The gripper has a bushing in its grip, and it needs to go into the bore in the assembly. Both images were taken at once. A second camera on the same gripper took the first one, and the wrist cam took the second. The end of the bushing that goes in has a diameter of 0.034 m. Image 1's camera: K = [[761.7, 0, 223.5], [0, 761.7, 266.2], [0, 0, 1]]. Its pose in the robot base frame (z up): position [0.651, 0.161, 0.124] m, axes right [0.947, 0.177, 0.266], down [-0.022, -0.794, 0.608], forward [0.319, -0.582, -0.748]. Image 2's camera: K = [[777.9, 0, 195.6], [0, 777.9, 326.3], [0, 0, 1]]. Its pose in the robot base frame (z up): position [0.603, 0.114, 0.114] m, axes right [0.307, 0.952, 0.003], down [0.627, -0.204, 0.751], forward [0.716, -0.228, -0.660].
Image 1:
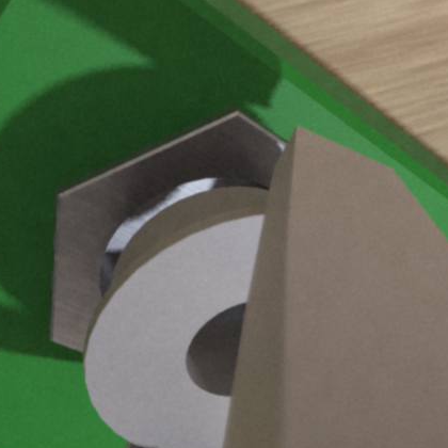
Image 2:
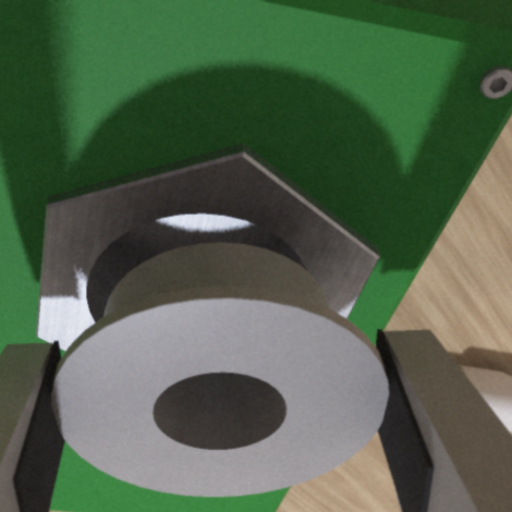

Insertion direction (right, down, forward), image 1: [-0.27, -0.61, 0.75]
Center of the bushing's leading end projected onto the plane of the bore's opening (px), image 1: (209, 256)
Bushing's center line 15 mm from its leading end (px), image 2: (219, 407)
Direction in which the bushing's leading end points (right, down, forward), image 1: [-0.27, -0.60, 0.75]
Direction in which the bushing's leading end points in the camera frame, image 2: [-0.01, -0.75, 0.66]
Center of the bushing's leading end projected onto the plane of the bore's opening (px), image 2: (215, 296)
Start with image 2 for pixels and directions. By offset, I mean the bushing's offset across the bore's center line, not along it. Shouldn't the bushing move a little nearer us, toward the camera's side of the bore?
No
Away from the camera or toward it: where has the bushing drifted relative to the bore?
Toward it
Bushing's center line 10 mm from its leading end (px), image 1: (237, 321)
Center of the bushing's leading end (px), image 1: (219, 279)
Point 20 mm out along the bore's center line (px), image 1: (241, 354)
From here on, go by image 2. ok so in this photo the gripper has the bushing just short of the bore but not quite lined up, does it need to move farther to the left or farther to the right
farther to the left
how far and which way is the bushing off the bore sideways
2.7 mm right
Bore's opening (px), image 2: (198, 300)
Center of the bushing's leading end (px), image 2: (216, 326)
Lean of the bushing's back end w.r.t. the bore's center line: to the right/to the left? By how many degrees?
0°
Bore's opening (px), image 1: (206, 270)
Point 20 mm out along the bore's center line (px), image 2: (199, 404)
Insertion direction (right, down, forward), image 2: [0.00, -0.75, 0.66]
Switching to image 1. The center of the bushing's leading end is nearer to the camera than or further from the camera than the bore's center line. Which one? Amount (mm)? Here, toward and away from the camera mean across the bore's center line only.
Nearer, 2.5 mm
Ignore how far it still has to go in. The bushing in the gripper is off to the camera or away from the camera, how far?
To the camera, 2.5 mm.
